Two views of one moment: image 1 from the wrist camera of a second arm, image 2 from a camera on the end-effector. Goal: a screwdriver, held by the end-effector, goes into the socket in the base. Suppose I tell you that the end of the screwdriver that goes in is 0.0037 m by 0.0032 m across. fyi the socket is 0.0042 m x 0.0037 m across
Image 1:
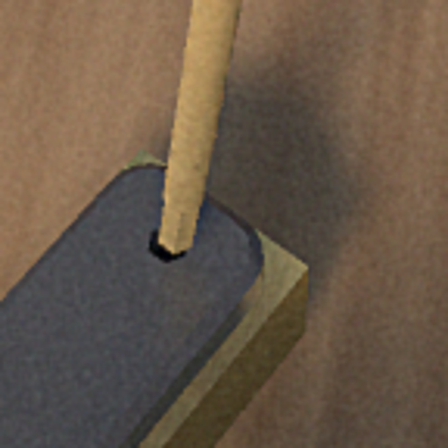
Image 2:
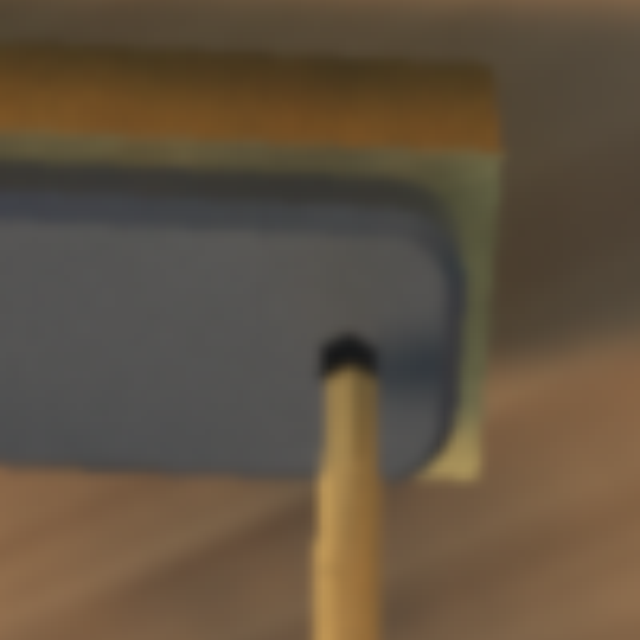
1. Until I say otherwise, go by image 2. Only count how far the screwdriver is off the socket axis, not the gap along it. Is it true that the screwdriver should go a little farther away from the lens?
No
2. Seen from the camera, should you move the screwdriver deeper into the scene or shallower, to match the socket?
Shallower
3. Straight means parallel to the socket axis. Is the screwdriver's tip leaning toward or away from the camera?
It's leaning toward the camera.
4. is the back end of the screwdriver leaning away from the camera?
yes
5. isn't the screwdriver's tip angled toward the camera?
yes
